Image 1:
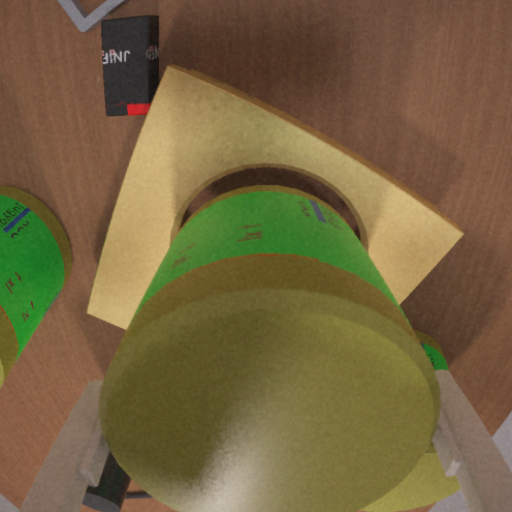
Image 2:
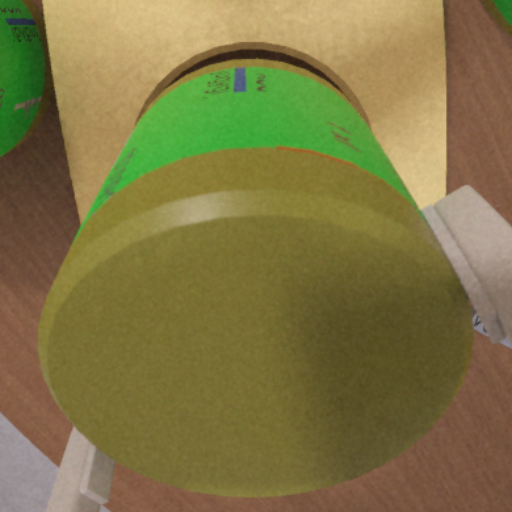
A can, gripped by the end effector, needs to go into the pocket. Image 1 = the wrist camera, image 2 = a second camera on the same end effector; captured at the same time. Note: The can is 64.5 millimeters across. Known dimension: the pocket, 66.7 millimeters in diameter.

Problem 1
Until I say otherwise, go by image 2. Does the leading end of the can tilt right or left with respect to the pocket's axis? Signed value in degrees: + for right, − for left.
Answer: -2
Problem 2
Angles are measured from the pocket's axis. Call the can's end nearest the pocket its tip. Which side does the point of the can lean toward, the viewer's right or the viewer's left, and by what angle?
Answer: The viewer's left, 2°
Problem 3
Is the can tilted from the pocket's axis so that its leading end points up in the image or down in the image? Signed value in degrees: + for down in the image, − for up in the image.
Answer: -10
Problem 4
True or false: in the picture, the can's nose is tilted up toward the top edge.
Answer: True
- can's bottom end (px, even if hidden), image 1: (265, 281)
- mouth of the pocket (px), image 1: (268, 259)
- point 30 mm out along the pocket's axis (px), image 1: (262, 315)
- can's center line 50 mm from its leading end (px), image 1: (269, 385)
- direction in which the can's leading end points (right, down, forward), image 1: [-0.01, -0.54, 0.84]
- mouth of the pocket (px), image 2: (252, 169)
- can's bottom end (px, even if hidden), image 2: (251, 182)
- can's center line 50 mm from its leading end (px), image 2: (255, 313)
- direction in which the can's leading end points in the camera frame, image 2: [-0.01, -0.54, 0.84]
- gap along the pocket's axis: 13.3 mm
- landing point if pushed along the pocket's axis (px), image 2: (252, 168)
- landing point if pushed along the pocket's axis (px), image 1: (268, 259)
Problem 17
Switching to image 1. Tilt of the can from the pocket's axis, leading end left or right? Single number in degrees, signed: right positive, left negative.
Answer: -3
